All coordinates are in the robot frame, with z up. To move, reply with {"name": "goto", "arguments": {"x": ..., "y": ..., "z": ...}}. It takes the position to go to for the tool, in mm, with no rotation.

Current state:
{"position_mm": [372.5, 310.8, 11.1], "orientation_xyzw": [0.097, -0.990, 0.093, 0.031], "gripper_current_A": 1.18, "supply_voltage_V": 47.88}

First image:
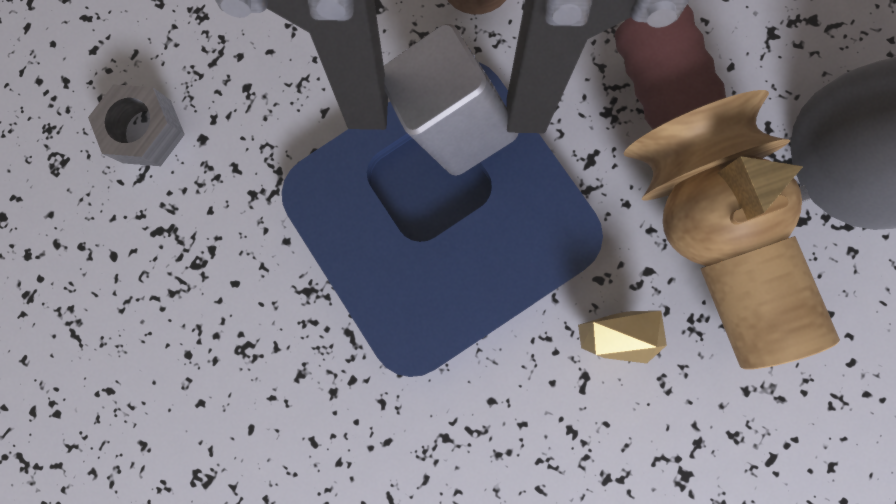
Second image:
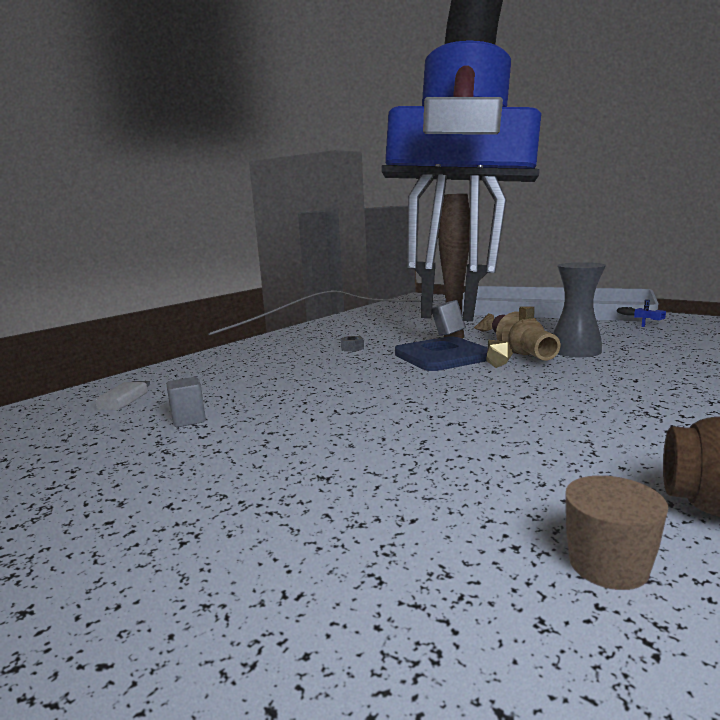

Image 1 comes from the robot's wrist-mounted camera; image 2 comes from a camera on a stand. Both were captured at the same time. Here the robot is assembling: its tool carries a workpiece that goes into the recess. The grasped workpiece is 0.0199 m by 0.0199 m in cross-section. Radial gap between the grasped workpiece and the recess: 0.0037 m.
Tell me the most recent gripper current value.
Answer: 1.18 A
